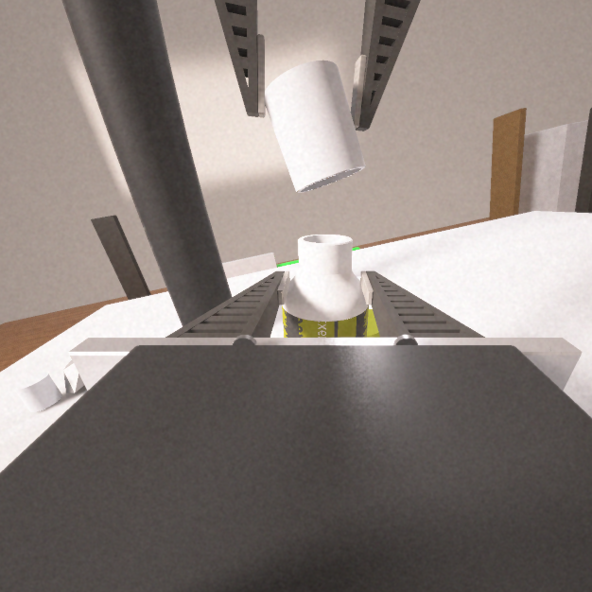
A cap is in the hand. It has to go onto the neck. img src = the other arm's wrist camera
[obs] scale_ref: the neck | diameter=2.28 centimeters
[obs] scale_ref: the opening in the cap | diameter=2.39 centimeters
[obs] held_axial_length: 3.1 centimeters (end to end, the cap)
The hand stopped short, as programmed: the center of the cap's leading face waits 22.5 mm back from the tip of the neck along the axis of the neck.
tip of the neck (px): (325, 238)
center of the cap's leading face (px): (330, 180)
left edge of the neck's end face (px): (299, 238)
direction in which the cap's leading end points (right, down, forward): [0.33, 0.91, 0.27]
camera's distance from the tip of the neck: 11.1 cm
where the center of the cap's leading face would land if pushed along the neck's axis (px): (330, 240)
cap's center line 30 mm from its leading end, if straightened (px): (331, 83)
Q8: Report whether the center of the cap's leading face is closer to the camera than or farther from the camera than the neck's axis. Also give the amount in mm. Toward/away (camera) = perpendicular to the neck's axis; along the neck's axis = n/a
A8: Can't tell exactly from this view: somewhere between 9.0 mm closer and 1.0 mm farther. I'd look again from closer, or from another side.
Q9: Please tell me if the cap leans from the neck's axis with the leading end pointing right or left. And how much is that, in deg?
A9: right, 19°
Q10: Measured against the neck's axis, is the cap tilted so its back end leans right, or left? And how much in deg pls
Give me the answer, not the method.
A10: left, 19°
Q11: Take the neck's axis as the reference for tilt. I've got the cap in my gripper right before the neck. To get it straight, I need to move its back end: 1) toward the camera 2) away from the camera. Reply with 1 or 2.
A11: 1
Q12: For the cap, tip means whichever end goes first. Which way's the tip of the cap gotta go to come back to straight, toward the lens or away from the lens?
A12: Away
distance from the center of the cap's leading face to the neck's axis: 4.4 mm
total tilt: 20°
